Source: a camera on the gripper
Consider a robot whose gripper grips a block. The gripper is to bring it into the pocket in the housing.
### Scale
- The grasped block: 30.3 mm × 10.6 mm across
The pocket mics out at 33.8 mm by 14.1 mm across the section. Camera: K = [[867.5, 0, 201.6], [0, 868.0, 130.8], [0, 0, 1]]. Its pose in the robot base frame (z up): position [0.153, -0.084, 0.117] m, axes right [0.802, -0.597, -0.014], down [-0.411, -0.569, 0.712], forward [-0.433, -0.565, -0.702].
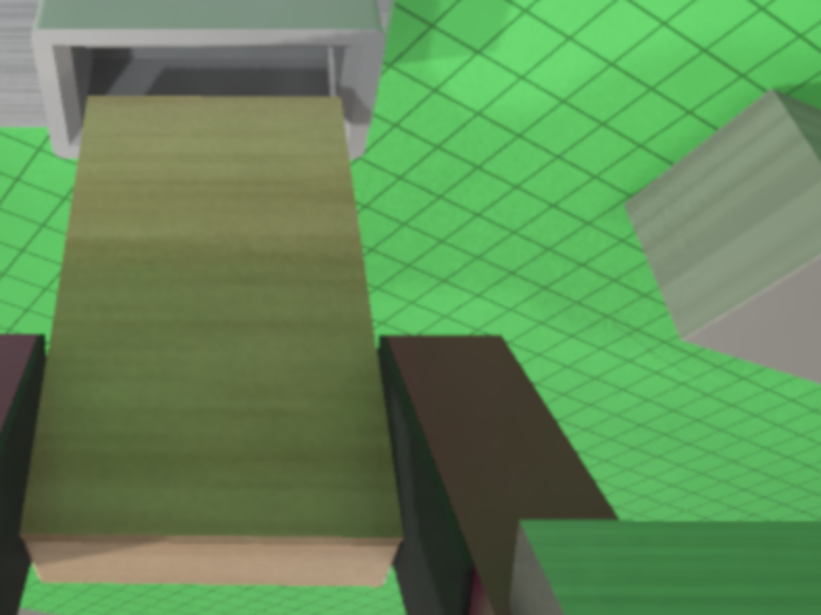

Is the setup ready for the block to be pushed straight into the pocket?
Yes. It's lined up and straight, so push it straight in.

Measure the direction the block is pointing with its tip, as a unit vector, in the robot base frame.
[0.00, 0.00, -1.00]

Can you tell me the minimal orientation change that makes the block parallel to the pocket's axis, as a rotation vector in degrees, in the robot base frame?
[0, 0, 0]

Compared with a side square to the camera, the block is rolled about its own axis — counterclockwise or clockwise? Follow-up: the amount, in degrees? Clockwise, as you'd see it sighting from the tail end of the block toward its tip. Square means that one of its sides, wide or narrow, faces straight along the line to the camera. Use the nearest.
0°
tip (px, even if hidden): [213, 124]
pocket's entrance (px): [207, 98]
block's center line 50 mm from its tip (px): [211, 546]
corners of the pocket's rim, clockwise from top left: [68, 55], [347, 56], [335, 137], [81, 136]
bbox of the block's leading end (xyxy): [92, 96, 336, 152]
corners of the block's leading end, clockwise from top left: [92, 96], [336, 97], [328, 152], [99, 151]
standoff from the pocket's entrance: 4.1 mm
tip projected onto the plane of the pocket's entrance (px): [214, 102]
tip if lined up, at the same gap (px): [207, 121]
